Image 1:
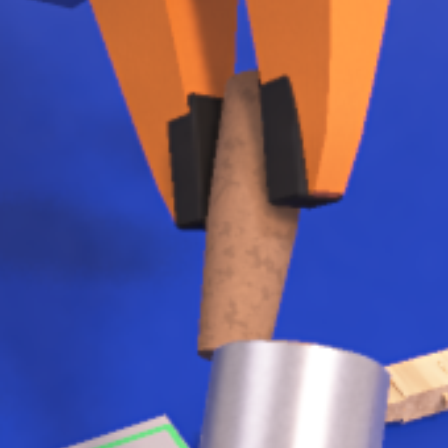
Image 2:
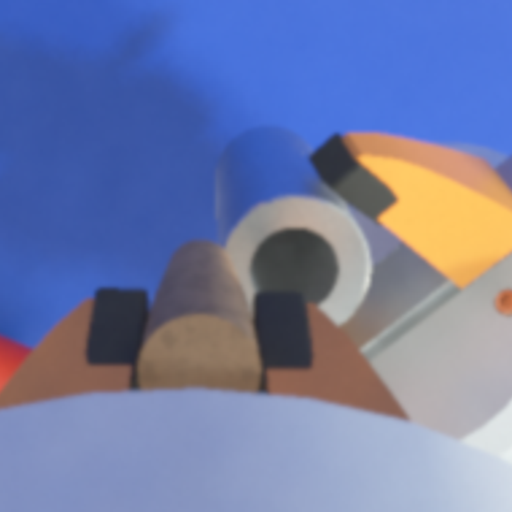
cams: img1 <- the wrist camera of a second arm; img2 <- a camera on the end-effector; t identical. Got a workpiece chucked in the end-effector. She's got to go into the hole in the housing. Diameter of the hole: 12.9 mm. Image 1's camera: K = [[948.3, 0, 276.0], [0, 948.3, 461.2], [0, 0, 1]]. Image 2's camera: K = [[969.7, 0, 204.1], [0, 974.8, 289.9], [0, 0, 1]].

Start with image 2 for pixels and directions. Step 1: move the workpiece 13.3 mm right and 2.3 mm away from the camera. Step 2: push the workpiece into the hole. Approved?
Yes. It's already straight, so go ahead.

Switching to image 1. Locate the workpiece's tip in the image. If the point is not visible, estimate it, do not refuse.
(231, 358)

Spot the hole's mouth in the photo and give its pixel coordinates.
(302, 363)

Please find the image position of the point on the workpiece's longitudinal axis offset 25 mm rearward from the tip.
(258, 180)

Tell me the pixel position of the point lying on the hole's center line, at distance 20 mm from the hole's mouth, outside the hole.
(323, 207)

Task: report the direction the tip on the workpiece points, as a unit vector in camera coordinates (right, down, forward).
[-0.14, 0.98, -0.12]

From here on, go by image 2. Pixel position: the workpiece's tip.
(200, 271)

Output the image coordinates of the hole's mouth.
(294, 270)

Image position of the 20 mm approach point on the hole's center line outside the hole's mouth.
(307, 317)

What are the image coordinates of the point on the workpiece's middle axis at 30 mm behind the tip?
(199, 347)

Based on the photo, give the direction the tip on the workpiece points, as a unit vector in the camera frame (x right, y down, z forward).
[0.00, -0.30, 0.95]

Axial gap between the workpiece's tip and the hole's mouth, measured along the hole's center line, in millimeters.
1.5 mm

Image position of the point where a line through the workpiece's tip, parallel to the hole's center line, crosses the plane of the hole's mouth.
(200, 268)

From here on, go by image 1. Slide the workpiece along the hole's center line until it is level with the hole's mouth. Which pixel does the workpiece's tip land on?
(229, 369)
